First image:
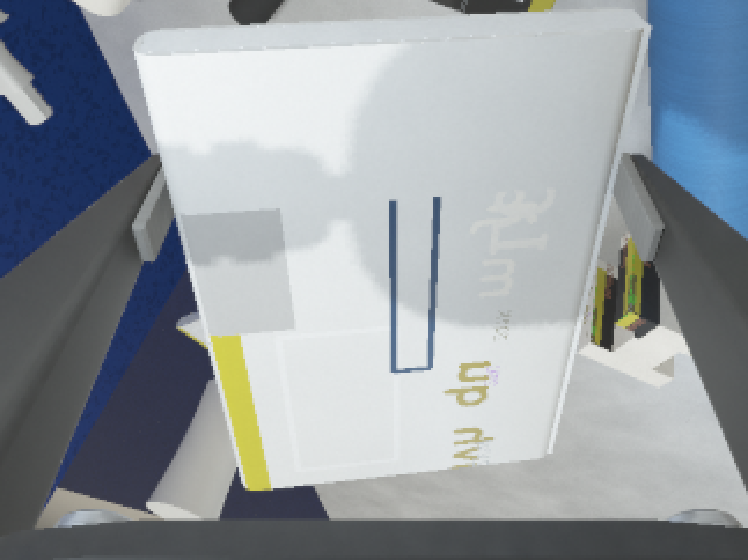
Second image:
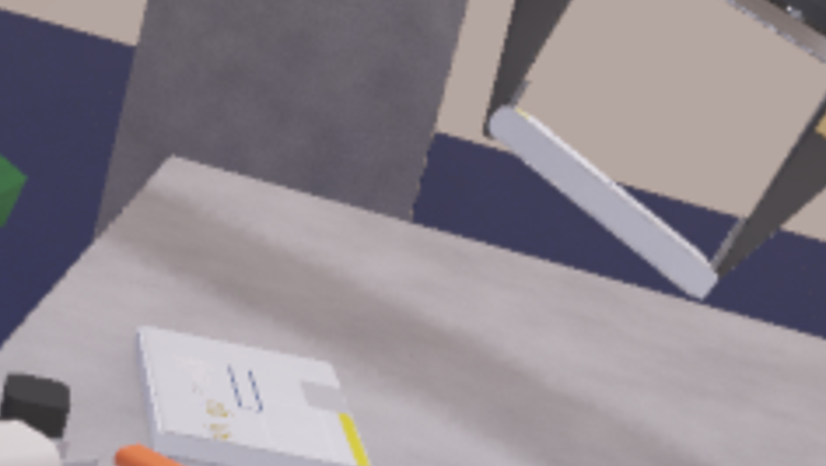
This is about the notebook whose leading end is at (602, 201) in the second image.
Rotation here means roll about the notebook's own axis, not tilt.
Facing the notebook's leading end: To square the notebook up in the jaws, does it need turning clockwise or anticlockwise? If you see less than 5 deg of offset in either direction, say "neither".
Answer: anticlockwise
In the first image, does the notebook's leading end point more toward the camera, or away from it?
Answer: away
